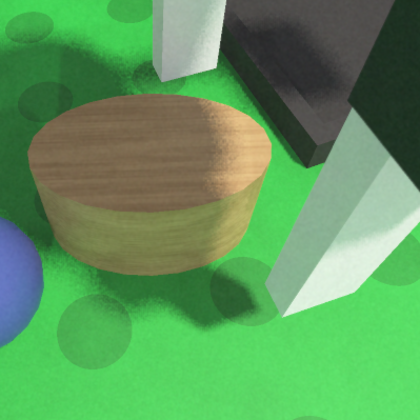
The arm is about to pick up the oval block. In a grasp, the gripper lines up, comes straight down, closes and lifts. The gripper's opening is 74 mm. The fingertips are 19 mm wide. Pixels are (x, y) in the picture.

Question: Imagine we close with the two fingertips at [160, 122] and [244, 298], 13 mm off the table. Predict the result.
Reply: It's held firmly, and lifts cleanly.
